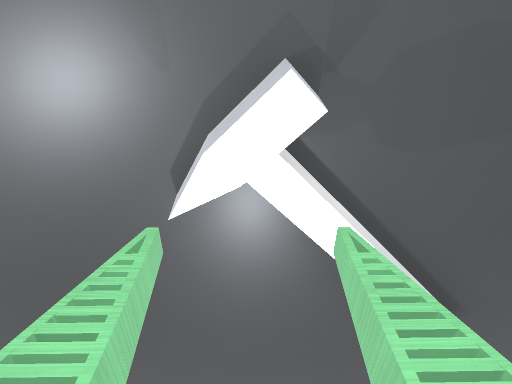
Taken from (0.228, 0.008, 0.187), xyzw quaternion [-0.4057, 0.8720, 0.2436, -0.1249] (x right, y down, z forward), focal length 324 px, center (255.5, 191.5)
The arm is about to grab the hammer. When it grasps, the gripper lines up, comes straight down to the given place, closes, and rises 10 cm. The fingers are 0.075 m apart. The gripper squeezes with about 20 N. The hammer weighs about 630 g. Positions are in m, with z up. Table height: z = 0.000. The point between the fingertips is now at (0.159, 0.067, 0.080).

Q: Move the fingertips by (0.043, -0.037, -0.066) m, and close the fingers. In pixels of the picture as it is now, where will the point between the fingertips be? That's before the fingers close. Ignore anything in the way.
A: (249, 69)

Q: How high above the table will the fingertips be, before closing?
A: 0.013 m

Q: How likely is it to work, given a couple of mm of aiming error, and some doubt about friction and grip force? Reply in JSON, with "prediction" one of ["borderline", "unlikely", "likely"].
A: {"prediction": "unlikely"}

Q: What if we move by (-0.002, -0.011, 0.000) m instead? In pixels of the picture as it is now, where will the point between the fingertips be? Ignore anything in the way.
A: (272, 229)

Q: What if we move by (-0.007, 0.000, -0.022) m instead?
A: (258, 219)

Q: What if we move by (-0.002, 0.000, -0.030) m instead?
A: (250, 204)

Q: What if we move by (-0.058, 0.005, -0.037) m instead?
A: (303, 260)
